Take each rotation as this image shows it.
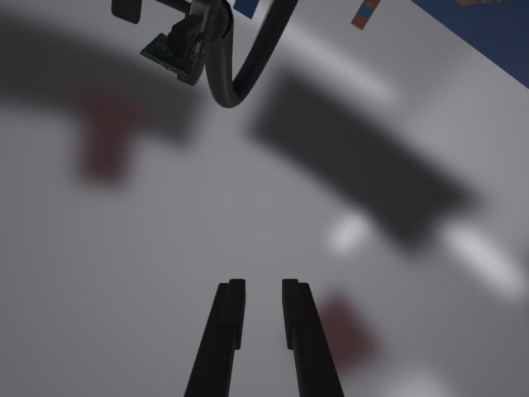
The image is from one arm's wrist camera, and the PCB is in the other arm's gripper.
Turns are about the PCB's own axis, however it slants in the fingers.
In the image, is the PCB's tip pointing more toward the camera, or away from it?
Toward
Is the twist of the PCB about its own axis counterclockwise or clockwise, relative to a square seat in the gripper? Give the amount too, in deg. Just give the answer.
Clockwise, 6.8 degrees
